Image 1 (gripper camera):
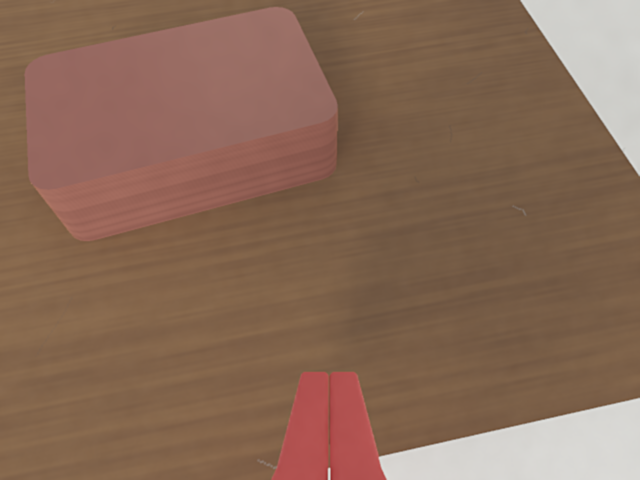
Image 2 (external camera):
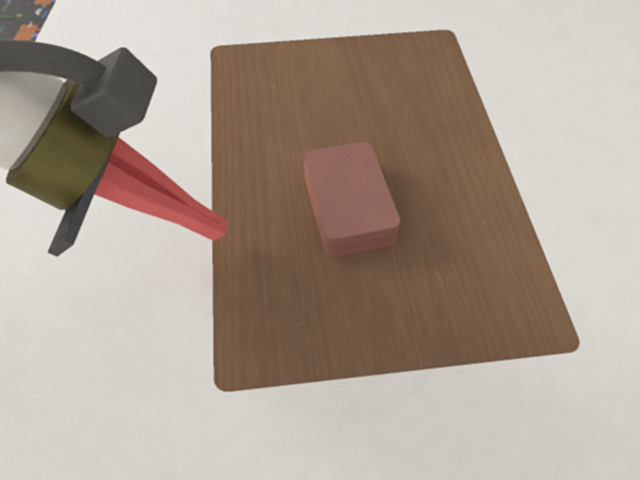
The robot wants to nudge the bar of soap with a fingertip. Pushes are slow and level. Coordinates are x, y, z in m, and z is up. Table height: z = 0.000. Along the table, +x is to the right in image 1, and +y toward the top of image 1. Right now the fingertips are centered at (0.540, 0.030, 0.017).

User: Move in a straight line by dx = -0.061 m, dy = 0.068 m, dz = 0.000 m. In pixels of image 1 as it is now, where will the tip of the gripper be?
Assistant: (95, 144)

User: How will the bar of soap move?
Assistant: It slides, and turns clockwise by about 25° (seen from above).
